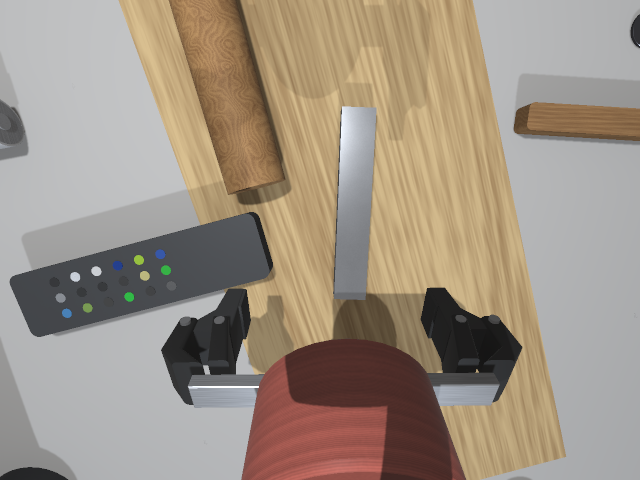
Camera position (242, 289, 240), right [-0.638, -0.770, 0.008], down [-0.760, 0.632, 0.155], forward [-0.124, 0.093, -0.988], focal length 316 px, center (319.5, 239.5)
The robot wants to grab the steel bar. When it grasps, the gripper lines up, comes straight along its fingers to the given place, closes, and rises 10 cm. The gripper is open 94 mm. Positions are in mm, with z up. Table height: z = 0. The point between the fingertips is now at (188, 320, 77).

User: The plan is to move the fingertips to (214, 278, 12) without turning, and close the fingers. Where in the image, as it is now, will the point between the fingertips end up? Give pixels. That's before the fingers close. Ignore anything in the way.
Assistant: (353, 210)

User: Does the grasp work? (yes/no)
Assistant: yes
